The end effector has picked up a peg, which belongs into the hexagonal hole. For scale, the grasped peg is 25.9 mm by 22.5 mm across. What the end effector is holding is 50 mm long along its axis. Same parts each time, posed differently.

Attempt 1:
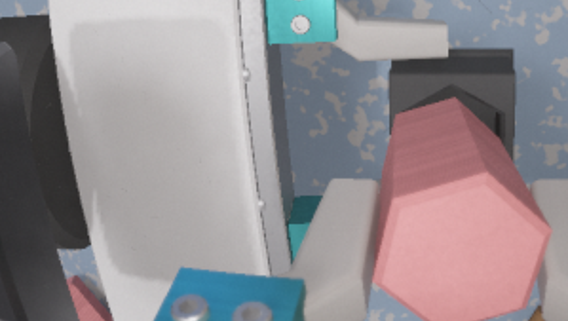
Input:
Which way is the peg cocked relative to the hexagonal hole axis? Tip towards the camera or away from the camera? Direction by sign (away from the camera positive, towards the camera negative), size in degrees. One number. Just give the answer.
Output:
4
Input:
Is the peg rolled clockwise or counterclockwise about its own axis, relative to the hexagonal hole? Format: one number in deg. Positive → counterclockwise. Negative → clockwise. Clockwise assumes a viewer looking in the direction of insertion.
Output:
-14

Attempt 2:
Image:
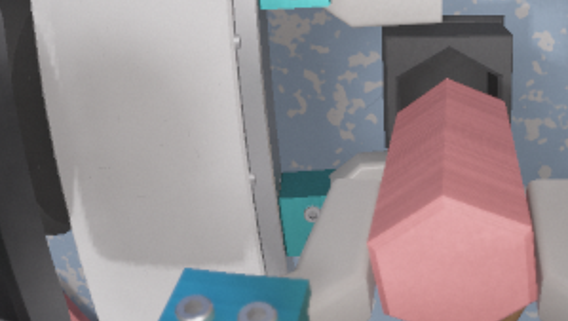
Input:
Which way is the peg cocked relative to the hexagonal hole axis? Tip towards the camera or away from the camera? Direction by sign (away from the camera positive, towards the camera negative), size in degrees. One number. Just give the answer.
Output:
-3
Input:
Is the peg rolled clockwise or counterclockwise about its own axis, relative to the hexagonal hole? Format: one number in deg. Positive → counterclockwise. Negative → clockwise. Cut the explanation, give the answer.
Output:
7

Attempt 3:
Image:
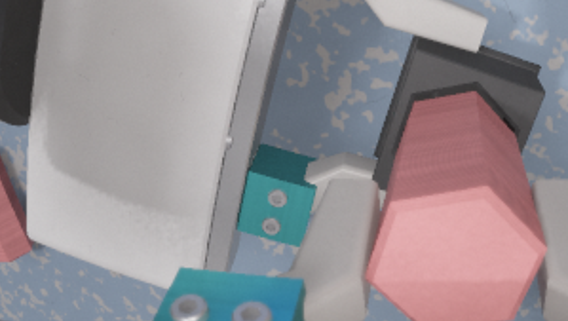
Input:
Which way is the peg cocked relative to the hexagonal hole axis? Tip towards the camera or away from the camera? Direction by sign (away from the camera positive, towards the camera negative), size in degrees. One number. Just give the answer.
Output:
0
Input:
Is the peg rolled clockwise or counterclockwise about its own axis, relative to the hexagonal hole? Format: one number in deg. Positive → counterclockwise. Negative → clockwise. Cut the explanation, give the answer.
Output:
0

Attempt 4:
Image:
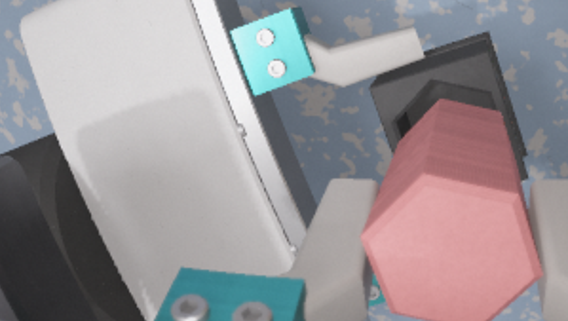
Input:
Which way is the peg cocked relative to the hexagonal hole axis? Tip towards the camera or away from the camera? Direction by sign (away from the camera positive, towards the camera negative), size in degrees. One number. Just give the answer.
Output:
1
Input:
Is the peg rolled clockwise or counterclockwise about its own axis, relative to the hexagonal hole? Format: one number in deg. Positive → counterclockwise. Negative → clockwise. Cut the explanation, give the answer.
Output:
-1

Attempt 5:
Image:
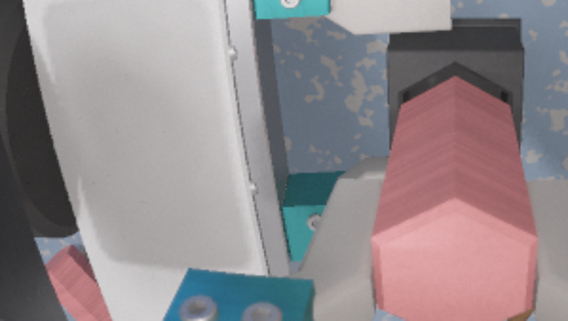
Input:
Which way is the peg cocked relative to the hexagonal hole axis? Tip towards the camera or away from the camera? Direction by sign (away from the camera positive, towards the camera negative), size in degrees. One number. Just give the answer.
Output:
0
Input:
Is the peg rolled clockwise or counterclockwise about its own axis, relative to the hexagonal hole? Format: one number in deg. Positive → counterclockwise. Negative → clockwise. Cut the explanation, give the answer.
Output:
0

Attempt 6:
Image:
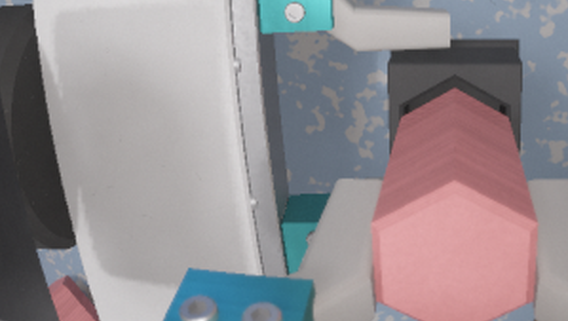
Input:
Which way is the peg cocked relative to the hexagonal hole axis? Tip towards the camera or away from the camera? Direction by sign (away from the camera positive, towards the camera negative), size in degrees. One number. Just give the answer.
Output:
0
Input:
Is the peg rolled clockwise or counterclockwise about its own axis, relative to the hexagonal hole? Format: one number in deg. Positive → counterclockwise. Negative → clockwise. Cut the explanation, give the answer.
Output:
0

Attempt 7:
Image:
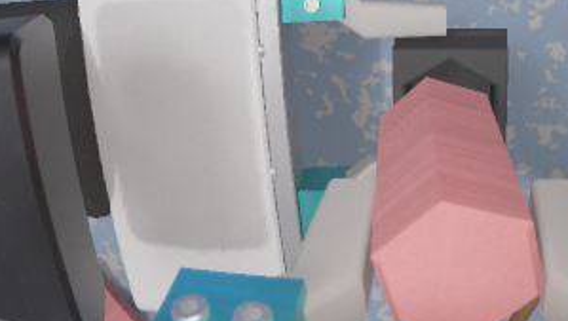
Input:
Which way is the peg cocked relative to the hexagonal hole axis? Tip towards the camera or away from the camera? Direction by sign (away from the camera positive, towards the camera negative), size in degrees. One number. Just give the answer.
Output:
-6
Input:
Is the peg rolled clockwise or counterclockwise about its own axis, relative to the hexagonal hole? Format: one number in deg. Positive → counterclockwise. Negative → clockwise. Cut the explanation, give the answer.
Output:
12

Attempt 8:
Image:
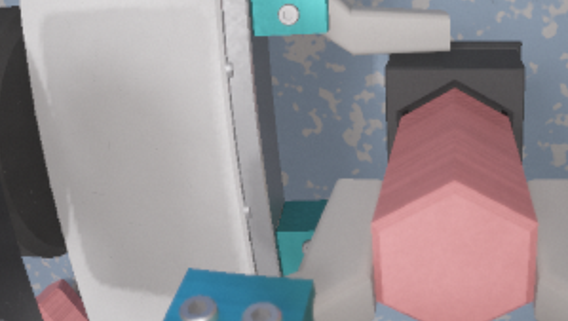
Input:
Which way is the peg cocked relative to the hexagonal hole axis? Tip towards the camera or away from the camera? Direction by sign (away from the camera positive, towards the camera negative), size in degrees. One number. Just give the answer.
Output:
0
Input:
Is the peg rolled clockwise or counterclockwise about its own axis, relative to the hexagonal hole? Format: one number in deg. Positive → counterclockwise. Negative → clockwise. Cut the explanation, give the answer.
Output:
0
